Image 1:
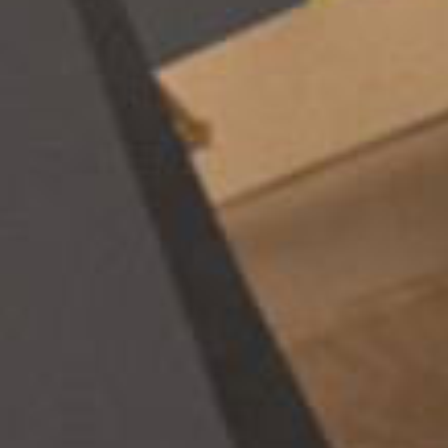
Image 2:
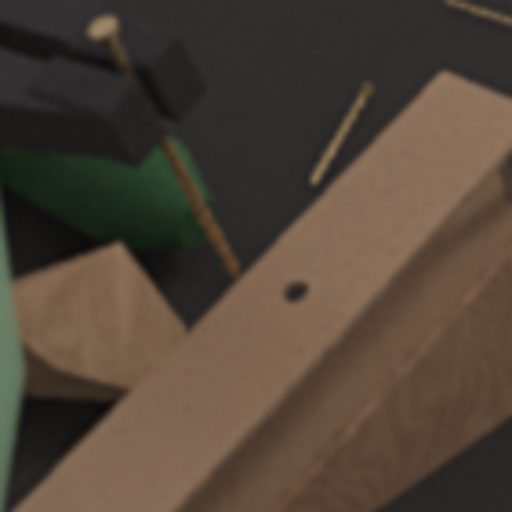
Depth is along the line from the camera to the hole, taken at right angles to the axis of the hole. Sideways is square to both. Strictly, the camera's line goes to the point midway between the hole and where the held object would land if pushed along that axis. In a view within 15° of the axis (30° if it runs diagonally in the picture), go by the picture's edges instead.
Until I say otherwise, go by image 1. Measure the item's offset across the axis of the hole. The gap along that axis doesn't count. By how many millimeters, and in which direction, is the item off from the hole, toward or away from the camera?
9.1 mm toward the camera
